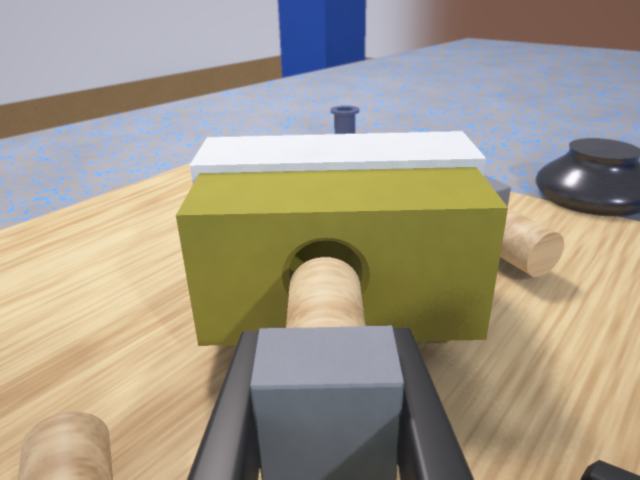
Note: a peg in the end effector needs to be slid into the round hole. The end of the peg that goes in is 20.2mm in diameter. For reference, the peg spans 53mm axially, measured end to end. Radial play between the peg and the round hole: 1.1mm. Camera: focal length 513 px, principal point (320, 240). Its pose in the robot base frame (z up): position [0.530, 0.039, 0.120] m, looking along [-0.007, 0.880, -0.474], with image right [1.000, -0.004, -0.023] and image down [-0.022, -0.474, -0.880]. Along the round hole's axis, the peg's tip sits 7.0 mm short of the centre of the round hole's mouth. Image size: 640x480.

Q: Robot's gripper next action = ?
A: It's lined up and straight, so push it straight in.

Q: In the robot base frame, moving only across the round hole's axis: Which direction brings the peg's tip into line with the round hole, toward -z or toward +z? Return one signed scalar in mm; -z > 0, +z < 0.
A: 1

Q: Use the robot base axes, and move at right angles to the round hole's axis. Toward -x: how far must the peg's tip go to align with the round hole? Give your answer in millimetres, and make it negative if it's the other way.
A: 0

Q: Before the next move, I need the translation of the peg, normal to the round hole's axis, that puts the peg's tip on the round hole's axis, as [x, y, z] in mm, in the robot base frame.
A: [0.4, 0.0, -0.6]

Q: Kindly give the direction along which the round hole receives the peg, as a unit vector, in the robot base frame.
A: [0.00, 1.00, 0.00]

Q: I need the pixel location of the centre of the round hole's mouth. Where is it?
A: (325, 276)

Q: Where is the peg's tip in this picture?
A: (324, 287)

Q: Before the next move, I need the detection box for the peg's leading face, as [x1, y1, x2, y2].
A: [289, 257, 359, 316]

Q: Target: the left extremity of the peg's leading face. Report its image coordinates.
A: (289, 288)

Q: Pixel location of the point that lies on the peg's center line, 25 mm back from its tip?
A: (326, 344)

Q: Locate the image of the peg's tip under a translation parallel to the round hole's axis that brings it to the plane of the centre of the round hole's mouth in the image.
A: (324, 274)

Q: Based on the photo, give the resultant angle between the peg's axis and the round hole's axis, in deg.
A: 0
